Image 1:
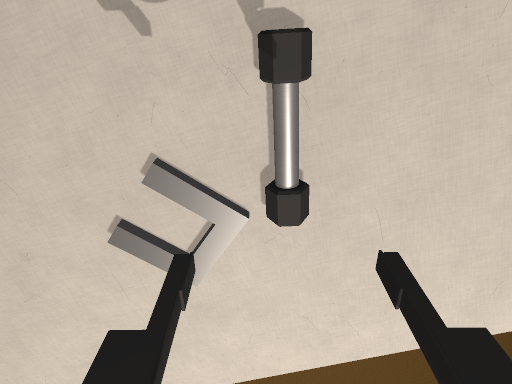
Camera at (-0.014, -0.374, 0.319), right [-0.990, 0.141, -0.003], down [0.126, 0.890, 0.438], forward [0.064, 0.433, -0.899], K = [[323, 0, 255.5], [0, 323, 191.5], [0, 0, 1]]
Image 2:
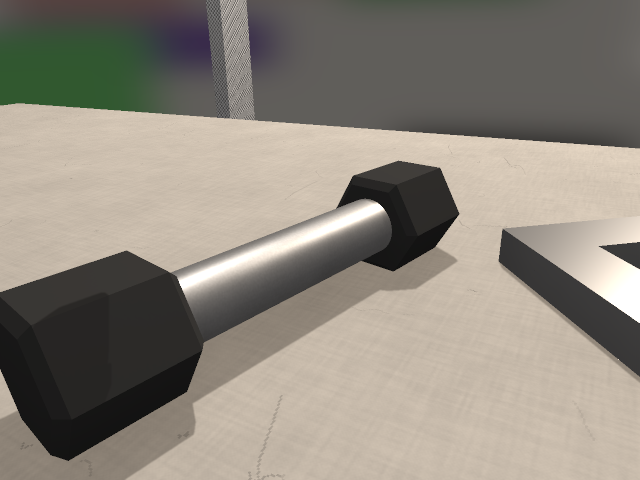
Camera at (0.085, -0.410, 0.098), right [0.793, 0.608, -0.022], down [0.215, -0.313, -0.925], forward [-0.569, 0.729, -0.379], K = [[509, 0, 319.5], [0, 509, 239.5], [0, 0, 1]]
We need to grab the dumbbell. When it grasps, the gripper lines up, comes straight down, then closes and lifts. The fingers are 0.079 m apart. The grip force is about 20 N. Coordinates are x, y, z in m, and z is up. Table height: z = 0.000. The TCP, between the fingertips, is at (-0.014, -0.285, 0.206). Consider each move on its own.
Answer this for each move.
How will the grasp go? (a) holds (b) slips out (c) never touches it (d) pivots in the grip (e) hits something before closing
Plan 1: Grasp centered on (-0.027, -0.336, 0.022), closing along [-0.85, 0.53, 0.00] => b
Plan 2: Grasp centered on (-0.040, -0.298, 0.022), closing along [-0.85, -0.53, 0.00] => b
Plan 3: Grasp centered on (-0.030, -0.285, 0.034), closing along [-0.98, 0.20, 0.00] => c
